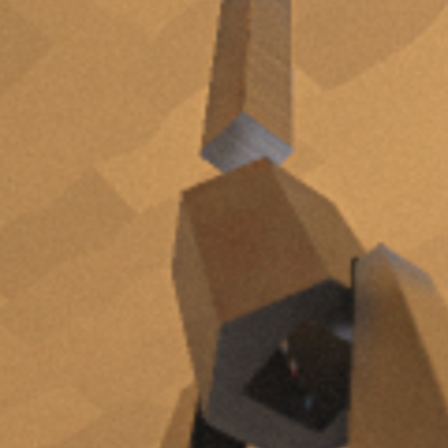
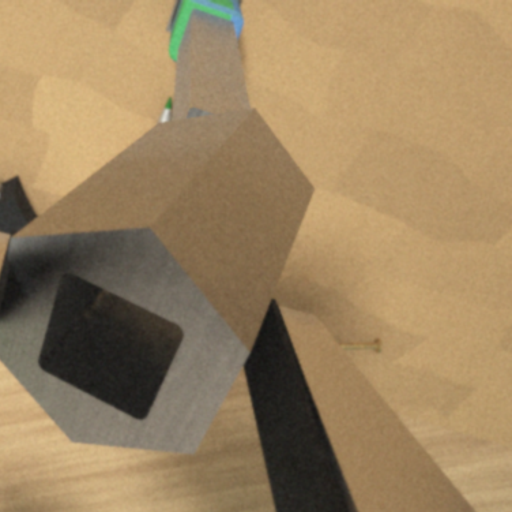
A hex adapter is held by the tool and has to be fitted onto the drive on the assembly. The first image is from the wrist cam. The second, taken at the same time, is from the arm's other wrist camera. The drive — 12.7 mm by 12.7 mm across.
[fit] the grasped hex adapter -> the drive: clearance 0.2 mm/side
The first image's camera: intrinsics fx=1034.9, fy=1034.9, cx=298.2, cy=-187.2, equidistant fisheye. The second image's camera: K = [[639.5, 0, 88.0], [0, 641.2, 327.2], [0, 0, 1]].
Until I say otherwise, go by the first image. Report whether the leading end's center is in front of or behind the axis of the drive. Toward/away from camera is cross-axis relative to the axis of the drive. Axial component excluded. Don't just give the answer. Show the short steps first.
The first image: leading end at x=252, y=236, drive at x=246, y=152
The second image: leading end at x=217, y=197, drive at x=210, y=149
Let g be the gap along the axis, d the offset away from the first image's camera, and s the offset to the right in the first image
s ≈ 1.7 mm
In the first image it looks 13.9 mm out along the axis: 0.53 g + 0.85 d - 0.01 s = 13.9
In the second image it looks 0.8 mm across the axis (right is positive): 0.97 d - 0.23 s = 0.8
Solving: g = 24.3 mm, d = 1.2 mm
=> behind

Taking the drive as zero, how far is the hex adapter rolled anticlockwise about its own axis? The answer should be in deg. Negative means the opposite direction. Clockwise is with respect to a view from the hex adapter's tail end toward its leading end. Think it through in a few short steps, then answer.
Across its leading end, its midline runs from x=205, y=292 to x=299, y=178
Matched to the drive, that would run from x=204, y=291 to x=300, y=179
So it's rolled about 1° anticlockwise
=> 1

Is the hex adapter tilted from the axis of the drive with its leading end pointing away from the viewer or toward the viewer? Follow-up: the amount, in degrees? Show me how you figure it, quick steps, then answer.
Leading end at x=252, y=236
30 mm back along its center line: x=288, y=321
If it were straight, that would be at x=246, y=361
The difference has a component of 35.1 px toward the viewer
At about 5.13 px/mm, that's 35.1 / 5.13 = 6.8 mm
Its tail end leans asin(6.8 / 30) = 13° that way, so its leading end points away from the viewer
=> away, 13°

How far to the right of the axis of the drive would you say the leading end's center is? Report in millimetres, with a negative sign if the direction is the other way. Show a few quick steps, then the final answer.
Leading end at x=252, y=236, drive at x=246, y=152
Gap along the axis ≈ 24.2 mm
Pushed straight on, it lands at x=255, y=158
Its miss has a component of 9.5 px to the right
Scale that way ≈ 5.47 px/mm
Offset = 9.5 / 5.47 = 1.7 mm
=> 1.7

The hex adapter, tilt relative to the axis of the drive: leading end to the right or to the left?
left

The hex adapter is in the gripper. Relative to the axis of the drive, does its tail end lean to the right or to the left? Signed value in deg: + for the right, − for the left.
10

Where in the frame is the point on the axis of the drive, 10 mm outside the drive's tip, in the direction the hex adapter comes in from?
x=244, y=182

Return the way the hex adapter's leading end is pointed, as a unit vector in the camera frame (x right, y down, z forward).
[-0.21, -0.01, 0.98]

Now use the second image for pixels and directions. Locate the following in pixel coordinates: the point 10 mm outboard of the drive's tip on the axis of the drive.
x=211, y=171

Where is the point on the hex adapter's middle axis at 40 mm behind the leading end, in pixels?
x=124, y=323

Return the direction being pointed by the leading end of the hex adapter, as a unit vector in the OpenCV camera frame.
[0.40, -0.49, 0.77]

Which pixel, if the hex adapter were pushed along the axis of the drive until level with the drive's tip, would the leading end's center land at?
x=214, y=138

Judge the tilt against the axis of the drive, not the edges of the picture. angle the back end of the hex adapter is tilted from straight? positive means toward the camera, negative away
+7°

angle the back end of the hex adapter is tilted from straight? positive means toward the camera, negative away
+7°
